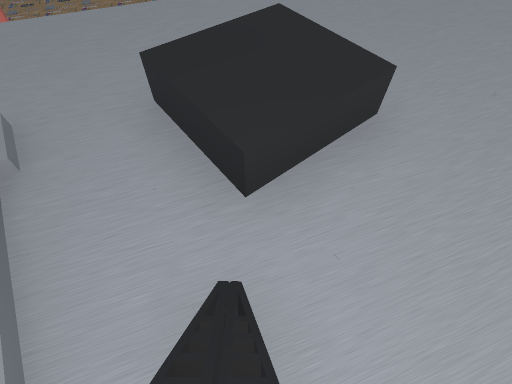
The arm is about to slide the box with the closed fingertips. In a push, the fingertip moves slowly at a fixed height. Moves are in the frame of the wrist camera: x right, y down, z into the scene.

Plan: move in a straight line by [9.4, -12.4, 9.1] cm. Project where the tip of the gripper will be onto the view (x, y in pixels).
[366, 85]

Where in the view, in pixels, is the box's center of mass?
[265, 84]

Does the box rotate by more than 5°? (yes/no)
yes

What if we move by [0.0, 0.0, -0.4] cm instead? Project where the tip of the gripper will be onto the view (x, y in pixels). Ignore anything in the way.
[229, 297]

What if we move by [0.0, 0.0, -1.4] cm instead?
[226, 306]
